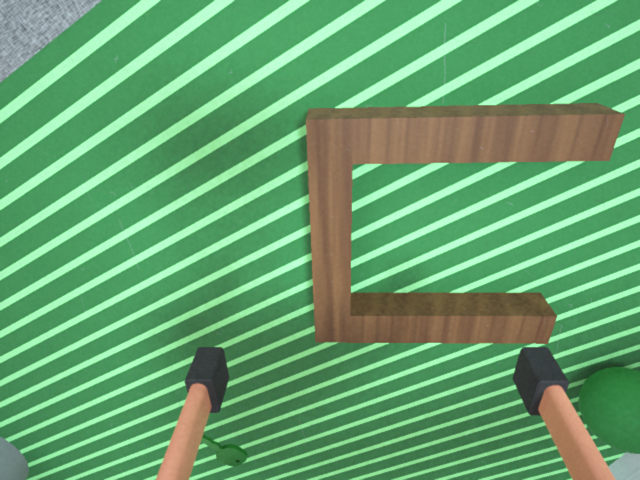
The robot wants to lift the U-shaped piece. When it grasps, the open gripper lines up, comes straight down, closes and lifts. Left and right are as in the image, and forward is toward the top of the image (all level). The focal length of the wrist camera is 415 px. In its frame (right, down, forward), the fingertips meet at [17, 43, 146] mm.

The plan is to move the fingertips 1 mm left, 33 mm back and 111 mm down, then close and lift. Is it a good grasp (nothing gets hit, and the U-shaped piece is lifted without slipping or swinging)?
Yes.
